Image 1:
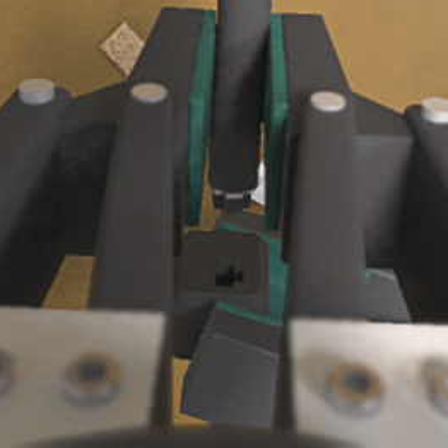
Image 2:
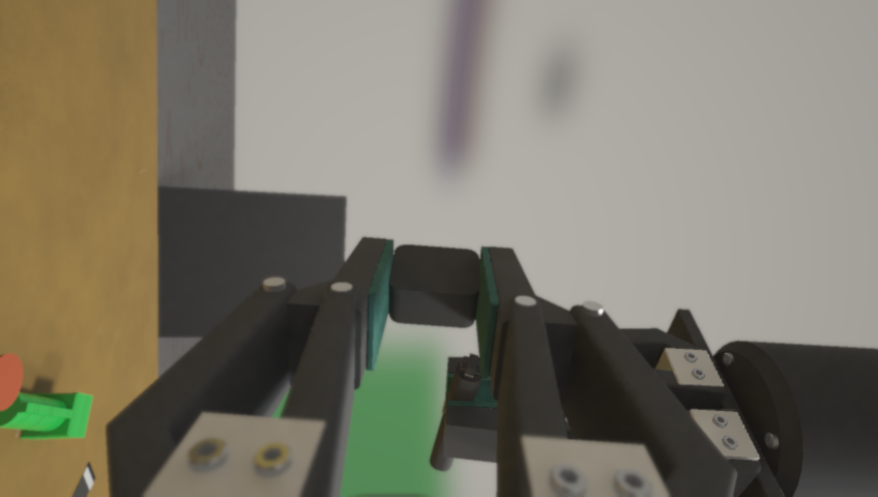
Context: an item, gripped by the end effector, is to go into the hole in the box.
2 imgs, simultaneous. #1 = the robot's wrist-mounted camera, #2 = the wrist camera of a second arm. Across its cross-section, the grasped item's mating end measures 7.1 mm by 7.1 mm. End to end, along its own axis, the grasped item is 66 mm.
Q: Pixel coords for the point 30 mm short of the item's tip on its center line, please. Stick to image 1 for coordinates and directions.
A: (240, 55)

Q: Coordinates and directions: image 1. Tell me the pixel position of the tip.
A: (230, 205)

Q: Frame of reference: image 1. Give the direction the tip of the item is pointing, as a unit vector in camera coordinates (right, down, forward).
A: [-0.07, 0.97, 0.25]

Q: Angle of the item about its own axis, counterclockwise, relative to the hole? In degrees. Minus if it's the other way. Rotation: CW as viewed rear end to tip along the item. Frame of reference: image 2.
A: +10

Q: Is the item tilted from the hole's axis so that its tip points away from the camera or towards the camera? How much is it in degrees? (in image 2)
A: away, 1 deg

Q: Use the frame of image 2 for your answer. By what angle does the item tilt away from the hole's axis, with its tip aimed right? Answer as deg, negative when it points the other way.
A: +6

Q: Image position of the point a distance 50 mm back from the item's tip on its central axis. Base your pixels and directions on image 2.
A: (447, 440)

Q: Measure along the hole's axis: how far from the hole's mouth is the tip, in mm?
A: 23.8 mm

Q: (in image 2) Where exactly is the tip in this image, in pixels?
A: (472, 361)

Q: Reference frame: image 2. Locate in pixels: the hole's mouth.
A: (448, 309)

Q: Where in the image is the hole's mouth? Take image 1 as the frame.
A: (224, 274)

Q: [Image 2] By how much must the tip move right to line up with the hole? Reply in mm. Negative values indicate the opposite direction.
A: -10.3

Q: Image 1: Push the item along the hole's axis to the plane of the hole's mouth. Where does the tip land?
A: (225, 306)

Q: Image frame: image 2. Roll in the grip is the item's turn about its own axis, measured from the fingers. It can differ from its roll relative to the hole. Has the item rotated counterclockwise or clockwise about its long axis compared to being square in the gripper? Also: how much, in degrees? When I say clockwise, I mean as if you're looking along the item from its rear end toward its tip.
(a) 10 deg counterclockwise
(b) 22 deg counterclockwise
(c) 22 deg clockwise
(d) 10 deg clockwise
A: a

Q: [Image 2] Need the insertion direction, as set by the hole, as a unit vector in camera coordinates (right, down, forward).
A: [0.06, -0.79, -0.61]

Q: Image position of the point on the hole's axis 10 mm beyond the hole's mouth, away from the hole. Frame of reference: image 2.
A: (446, 330)

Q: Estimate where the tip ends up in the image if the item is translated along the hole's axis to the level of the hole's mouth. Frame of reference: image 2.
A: (480, 312)
